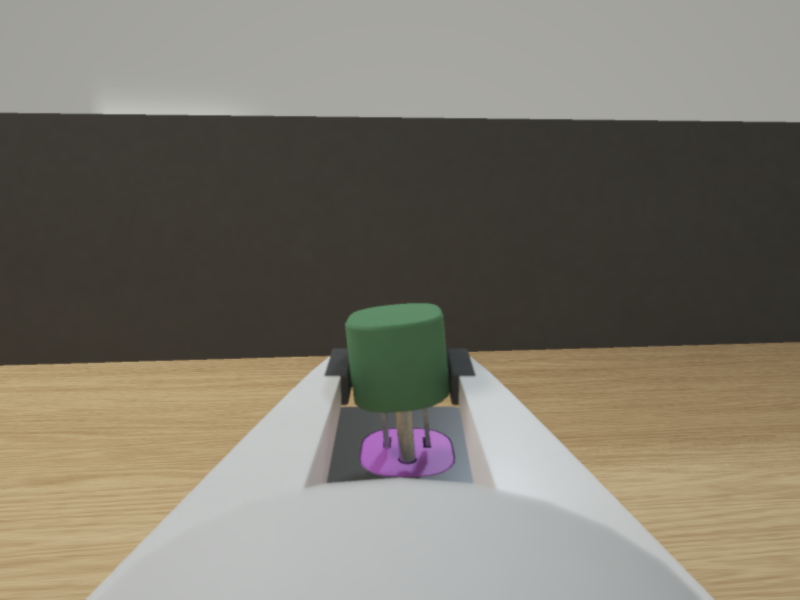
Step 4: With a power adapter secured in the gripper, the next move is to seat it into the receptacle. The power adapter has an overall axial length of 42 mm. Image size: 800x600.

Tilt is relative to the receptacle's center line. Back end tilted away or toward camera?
away

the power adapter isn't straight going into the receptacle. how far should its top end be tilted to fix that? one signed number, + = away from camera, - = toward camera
-3°

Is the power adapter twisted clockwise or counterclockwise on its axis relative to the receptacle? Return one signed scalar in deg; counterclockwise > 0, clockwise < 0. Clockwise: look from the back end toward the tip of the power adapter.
0

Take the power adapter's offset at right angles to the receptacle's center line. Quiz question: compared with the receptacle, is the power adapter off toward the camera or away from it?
Toward it

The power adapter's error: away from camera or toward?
Toward the camera.

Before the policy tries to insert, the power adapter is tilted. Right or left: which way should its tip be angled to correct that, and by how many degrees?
Left, 6 degrees

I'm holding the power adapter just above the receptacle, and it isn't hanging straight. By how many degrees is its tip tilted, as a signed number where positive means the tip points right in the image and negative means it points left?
6°

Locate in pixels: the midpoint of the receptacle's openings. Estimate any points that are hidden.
(407, 450)

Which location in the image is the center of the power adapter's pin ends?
(407, 451)

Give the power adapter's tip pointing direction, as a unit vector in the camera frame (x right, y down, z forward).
[0.10, 0.98, 0.15]

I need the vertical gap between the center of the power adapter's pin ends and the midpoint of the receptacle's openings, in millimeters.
2.3

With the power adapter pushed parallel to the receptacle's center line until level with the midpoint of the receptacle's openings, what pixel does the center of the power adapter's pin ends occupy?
(407, 458)

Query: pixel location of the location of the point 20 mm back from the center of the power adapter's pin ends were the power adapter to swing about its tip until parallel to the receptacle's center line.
(407, 388)
